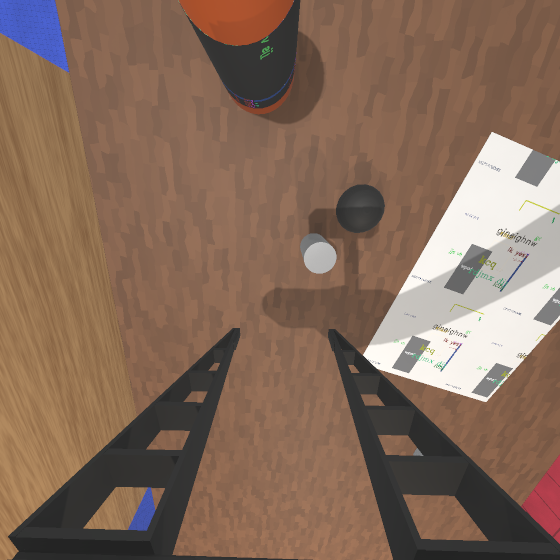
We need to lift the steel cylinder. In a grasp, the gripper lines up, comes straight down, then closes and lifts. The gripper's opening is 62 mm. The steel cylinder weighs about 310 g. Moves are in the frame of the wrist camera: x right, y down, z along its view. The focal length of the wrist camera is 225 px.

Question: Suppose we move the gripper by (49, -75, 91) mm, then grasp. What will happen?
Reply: It's held firmly, and lifts cleanly.

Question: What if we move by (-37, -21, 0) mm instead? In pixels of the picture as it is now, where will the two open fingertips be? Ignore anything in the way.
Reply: (188, 301) and (275, 302)

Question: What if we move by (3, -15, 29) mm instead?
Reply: (250, 305) and (324, 306)

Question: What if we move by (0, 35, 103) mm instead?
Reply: (255, 341) and (309, 342)

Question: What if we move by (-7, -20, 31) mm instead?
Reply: (238, 299) and (312, 299)

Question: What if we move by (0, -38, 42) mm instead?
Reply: (248, 278) and (317, 278)

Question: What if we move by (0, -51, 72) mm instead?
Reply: (252, 266) and (313, 266)

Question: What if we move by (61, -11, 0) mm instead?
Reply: (326, 316) and (414, 317)

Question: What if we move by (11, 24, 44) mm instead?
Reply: (261, 346) and (329, 347)
